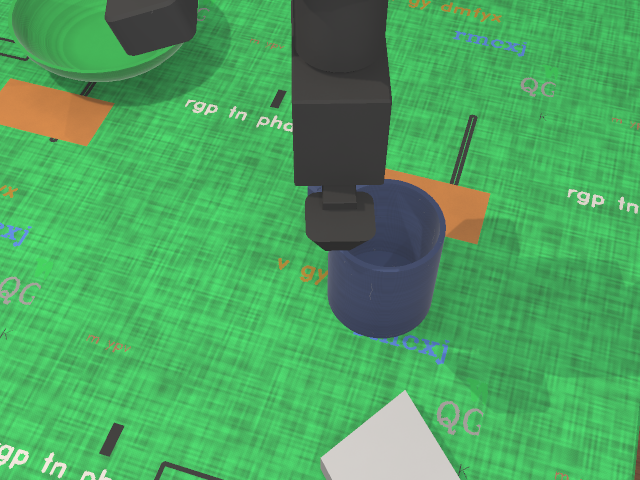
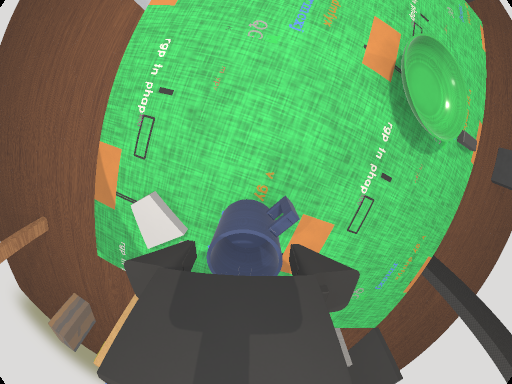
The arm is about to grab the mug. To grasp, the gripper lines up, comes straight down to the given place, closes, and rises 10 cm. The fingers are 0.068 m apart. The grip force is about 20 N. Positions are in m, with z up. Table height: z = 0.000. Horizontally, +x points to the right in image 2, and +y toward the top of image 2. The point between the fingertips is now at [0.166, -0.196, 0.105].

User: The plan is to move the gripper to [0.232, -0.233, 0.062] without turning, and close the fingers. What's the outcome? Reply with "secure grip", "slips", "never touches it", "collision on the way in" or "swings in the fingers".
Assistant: collision on the way in

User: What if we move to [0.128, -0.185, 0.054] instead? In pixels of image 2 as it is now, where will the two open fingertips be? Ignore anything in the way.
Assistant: [173, 208] and [241, 211]

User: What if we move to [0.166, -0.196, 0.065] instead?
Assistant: [208, 225] and [283, 227]
